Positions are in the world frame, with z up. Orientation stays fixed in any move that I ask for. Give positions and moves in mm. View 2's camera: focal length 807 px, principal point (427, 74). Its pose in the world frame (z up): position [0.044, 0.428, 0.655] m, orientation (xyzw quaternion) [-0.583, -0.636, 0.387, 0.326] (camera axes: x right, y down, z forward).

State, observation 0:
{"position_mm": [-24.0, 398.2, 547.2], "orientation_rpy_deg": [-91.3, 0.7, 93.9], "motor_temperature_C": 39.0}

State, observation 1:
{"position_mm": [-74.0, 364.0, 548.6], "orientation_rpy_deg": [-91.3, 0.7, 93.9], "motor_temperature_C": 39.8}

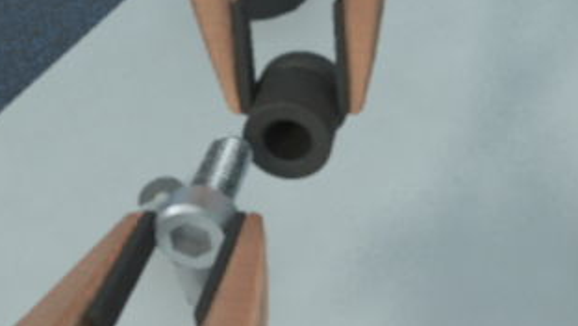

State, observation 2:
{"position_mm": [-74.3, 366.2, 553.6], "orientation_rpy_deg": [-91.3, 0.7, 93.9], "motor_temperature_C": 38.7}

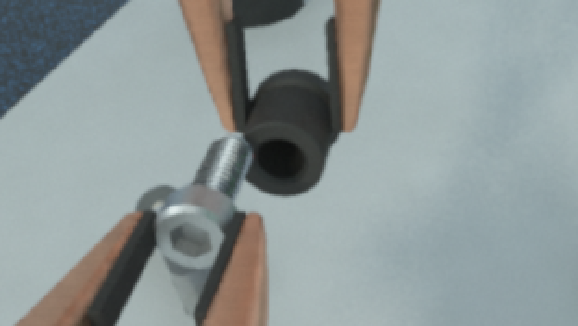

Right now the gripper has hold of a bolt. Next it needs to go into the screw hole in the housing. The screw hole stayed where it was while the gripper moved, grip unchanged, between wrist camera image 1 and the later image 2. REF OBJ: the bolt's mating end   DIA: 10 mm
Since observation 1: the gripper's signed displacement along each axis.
[-0.3, 2.2, 5.0]

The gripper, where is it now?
[-74.3, 366.2, 553.6]
